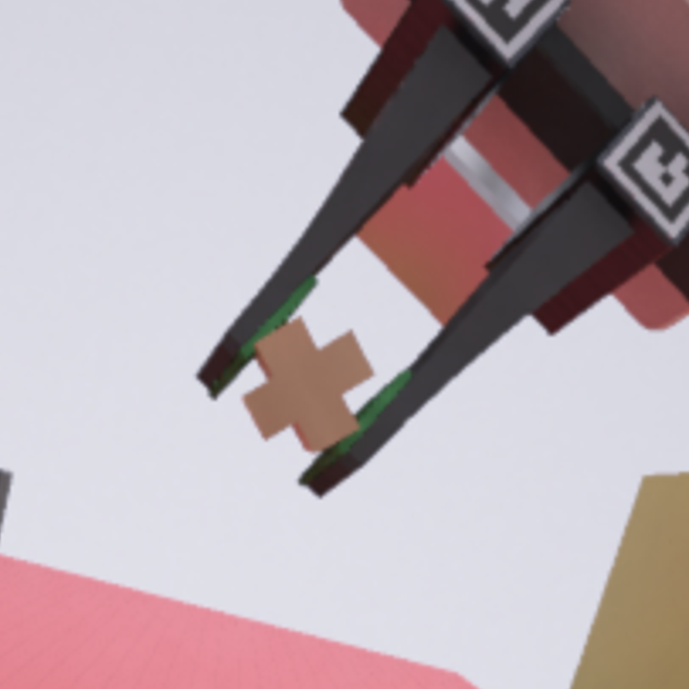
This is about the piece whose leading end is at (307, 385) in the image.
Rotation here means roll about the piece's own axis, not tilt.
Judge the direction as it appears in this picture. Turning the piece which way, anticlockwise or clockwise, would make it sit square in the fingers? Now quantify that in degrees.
anticlockwise, 17°
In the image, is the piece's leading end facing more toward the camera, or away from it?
toward
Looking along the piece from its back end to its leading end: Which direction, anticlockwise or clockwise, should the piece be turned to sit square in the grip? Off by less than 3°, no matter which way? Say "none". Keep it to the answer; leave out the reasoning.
clockwise
